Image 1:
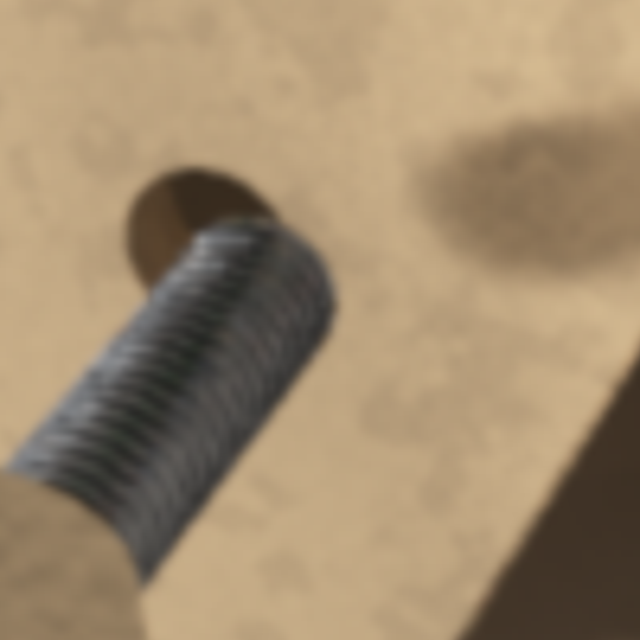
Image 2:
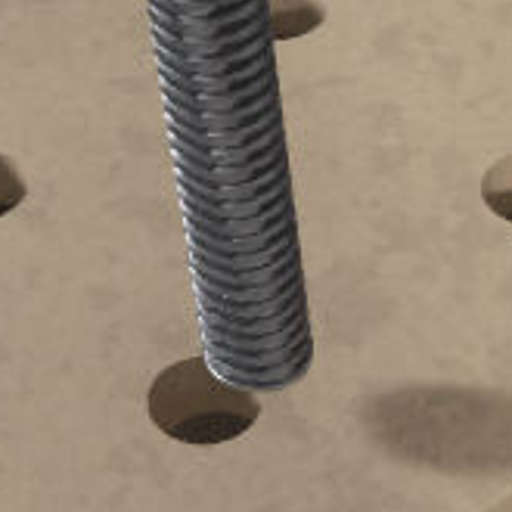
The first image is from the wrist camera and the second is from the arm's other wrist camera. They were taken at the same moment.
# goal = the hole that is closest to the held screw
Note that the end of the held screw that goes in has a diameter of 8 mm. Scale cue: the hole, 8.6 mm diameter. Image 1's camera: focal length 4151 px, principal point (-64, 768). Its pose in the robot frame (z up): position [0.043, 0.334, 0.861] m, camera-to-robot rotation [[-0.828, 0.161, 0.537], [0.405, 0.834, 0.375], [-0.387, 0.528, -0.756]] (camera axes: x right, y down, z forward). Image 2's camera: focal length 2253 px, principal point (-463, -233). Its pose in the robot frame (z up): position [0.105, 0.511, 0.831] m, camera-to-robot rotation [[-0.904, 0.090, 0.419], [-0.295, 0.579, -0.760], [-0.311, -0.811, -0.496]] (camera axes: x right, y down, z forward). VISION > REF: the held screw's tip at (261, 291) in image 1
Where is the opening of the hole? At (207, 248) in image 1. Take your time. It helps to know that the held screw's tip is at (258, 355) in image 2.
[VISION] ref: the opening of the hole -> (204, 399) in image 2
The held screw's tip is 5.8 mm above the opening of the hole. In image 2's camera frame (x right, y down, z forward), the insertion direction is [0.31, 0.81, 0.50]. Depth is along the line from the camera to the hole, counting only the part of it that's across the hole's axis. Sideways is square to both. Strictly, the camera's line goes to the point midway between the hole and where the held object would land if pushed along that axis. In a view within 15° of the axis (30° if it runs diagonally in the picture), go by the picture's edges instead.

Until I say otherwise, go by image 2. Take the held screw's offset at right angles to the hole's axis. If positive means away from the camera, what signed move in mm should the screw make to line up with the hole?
+2 mm

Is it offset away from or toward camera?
Toward

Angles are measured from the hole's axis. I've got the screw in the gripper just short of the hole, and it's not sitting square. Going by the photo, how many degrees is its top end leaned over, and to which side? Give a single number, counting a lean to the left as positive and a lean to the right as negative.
-3°

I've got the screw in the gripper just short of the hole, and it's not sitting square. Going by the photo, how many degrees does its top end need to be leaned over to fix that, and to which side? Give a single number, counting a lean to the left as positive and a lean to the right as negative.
3°

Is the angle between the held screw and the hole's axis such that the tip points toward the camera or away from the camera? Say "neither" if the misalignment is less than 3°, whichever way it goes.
neither
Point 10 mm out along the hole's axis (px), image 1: (134, 342)
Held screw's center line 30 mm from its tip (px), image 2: (212, 36)
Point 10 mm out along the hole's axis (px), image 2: (182, 308)
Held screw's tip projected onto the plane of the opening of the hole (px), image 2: (270, 408)
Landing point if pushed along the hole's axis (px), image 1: (301, 238)
